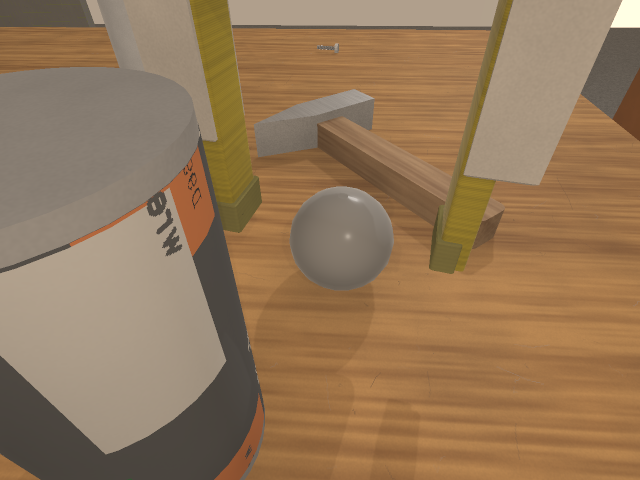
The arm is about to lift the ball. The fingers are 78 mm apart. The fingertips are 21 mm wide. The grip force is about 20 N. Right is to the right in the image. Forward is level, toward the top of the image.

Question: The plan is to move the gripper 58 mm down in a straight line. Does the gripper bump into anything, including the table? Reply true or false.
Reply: true
